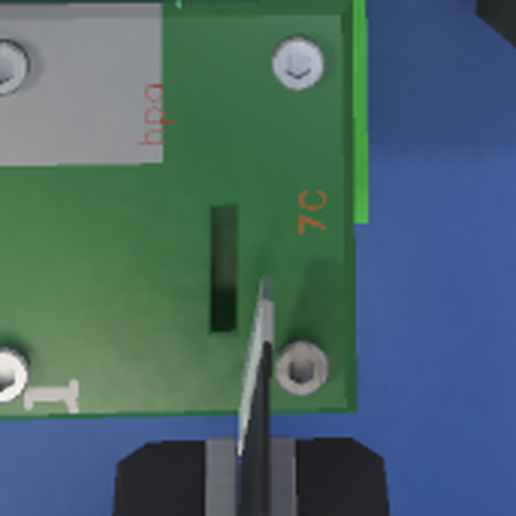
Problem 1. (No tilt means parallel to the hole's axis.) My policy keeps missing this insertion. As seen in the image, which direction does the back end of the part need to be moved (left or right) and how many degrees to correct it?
Right, 2 degrees
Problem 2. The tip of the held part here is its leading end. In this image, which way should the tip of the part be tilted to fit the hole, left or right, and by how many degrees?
Left, 2 degrees
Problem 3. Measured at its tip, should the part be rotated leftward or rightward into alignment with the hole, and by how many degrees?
Leftward, 2°
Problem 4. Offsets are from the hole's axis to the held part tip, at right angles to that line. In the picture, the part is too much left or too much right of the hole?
Too much right
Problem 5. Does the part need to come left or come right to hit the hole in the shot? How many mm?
Left, 3 mm
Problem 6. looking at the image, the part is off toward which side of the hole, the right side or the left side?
the right side
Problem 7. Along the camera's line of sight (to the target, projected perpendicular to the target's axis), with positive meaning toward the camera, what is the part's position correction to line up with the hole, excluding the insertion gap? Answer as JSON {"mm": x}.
{"mm": 4}
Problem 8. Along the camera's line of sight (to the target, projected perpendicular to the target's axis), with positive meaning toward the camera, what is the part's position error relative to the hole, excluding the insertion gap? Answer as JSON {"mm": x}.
{"mm": -4}
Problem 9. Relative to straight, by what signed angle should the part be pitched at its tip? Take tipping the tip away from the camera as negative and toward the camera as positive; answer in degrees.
-6°
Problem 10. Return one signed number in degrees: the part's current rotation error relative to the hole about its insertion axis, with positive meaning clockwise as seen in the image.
11
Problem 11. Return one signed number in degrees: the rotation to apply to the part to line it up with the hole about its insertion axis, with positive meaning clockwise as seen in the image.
-11
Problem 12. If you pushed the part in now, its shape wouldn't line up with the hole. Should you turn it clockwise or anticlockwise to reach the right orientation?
Turn it anticlockwise.
